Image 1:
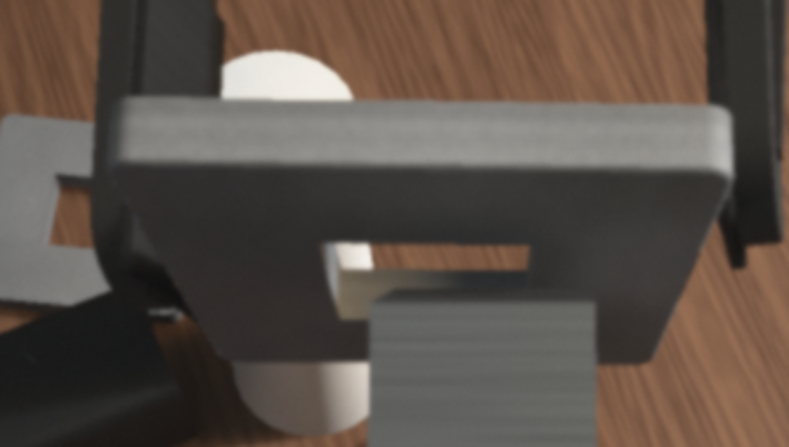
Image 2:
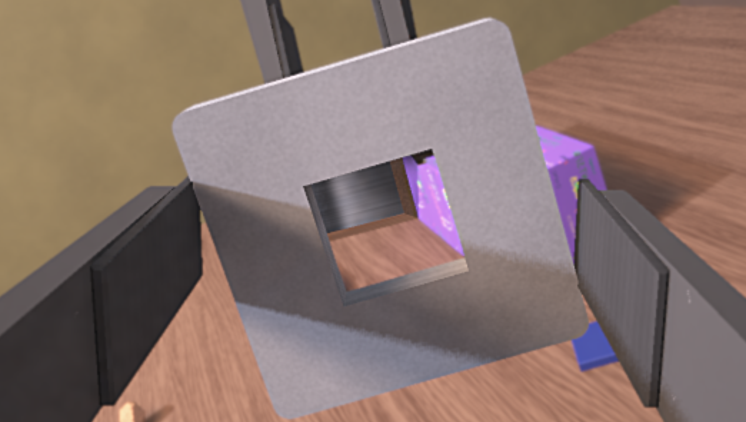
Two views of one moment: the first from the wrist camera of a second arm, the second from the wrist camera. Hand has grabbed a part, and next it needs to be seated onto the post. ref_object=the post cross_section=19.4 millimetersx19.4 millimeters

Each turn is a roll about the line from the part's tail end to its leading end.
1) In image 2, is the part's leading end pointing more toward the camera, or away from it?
Away
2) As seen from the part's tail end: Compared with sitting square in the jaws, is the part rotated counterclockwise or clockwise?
Counterclockwise
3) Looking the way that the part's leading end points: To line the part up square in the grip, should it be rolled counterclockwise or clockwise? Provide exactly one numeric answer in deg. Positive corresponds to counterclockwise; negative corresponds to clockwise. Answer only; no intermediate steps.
-17
